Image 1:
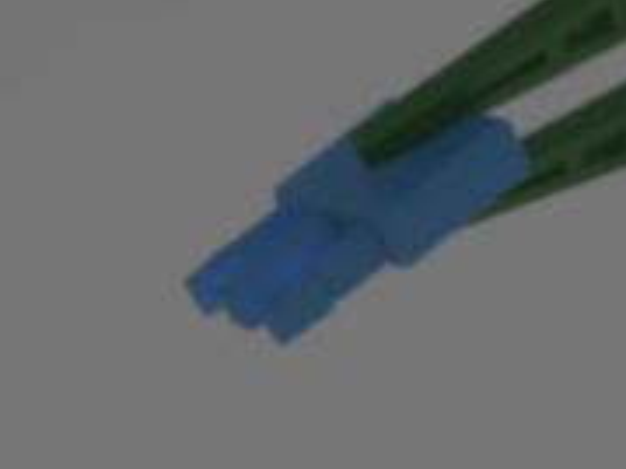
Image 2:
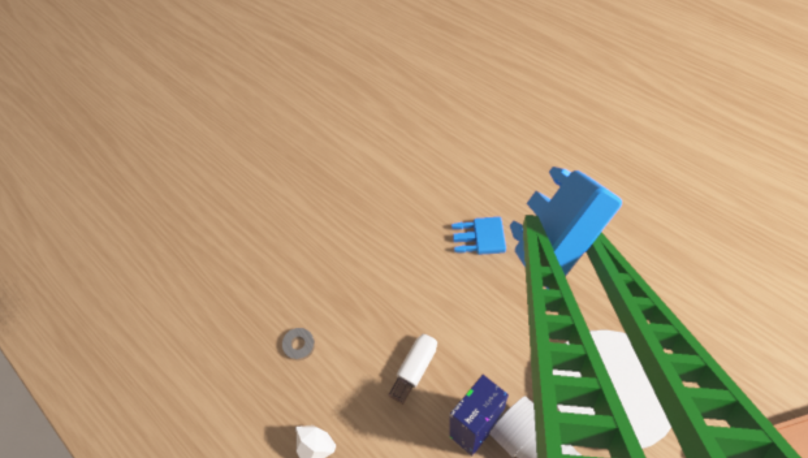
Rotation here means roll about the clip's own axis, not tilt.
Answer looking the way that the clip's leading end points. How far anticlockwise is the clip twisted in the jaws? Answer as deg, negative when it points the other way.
-26
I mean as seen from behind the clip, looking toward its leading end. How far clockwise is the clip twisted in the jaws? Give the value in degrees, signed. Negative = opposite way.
26
